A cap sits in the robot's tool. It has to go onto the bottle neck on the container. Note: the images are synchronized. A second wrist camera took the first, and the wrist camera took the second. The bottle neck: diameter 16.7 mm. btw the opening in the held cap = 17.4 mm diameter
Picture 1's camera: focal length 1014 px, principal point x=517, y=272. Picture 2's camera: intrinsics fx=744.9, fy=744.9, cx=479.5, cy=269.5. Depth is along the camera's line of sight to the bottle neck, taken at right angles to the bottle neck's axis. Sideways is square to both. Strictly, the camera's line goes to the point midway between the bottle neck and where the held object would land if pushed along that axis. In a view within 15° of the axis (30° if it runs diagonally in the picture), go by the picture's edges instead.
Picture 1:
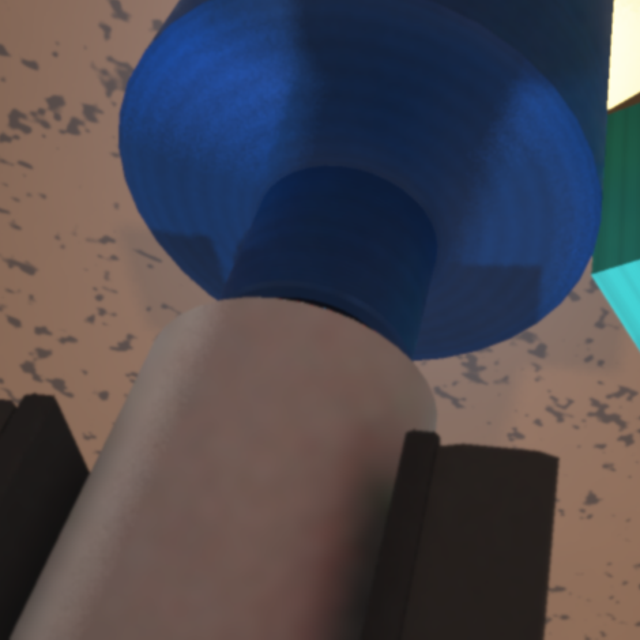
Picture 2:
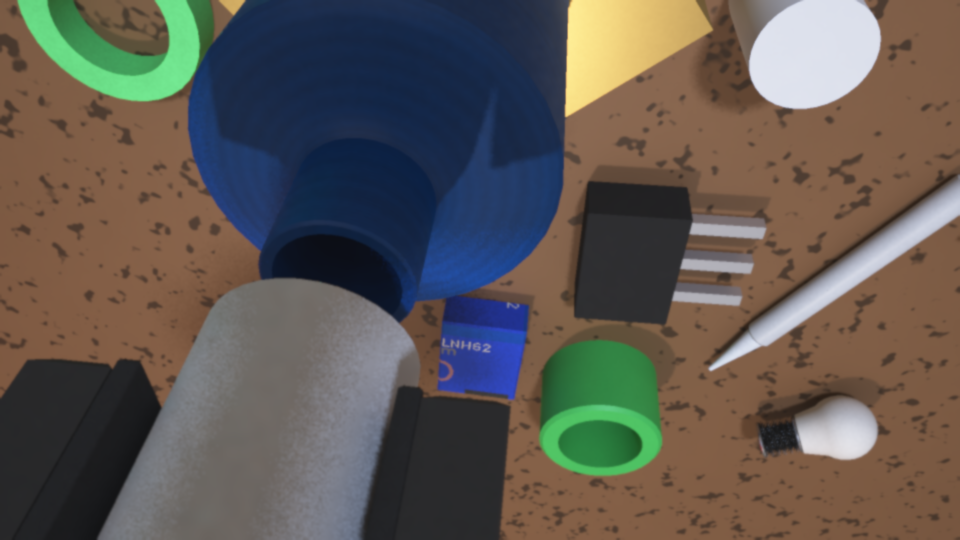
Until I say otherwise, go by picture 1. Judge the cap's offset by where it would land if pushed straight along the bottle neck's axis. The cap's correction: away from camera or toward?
Away from the camera.

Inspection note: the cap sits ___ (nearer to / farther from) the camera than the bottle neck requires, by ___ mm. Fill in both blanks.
Nearer to, 3.4 mm
